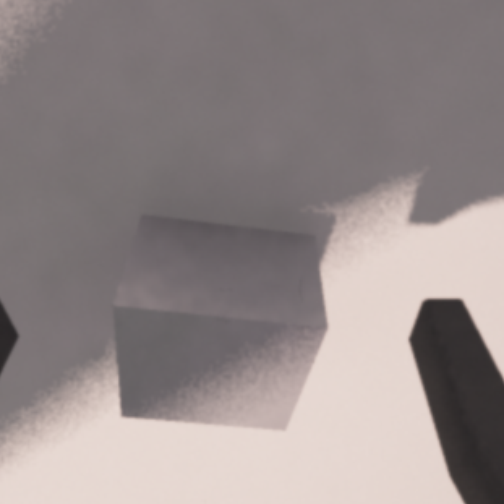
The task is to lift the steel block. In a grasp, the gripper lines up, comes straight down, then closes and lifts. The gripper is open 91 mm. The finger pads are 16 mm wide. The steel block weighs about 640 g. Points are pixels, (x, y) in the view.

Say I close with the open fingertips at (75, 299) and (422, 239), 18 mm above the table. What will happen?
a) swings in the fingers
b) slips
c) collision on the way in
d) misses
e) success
b
